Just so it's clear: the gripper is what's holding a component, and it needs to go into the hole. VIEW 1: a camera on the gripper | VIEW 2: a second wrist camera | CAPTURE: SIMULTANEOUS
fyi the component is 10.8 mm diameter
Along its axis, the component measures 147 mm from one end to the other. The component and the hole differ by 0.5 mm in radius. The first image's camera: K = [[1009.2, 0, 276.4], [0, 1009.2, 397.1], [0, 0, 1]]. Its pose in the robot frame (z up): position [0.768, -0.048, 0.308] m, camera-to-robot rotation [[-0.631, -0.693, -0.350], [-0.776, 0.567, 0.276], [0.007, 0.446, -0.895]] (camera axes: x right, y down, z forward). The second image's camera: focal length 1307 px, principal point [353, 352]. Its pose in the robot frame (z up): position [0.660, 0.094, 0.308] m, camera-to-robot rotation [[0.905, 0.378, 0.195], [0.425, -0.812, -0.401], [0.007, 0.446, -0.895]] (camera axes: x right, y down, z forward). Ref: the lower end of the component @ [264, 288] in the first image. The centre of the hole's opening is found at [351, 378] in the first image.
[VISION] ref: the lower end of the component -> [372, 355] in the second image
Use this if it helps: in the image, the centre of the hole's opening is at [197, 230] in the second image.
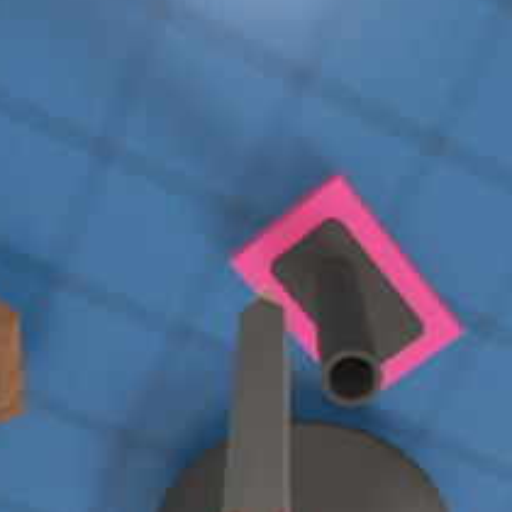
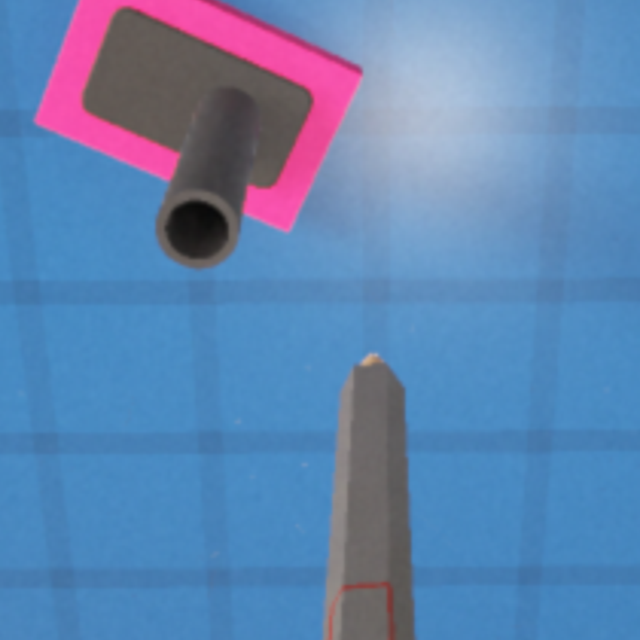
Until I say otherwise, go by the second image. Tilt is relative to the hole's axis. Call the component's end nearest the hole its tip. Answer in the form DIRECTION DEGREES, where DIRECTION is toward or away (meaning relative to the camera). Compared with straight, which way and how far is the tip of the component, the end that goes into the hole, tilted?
away 5
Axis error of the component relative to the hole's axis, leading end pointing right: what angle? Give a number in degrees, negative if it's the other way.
2
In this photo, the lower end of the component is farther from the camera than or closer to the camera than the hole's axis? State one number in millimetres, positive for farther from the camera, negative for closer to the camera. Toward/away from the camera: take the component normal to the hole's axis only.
14
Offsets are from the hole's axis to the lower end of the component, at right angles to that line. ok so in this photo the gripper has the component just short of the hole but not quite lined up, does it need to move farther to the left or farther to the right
farther to the left
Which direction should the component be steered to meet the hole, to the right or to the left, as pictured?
It should be steered to the left.
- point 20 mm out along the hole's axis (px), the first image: [358, 415]
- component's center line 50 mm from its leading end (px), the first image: [260, 409]
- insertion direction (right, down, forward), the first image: [-0.01, -0.45, 0.90]
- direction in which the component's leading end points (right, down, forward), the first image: [0.01, -0.52, 0.85]
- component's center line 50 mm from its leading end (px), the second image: [371, 485]
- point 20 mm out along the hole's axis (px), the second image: [185, 272]
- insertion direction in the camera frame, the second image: [-0.01, -0.45, 0.90]
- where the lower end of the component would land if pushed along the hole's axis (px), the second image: [371, 316]
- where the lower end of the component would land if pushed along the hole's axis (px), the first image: [265, 263]
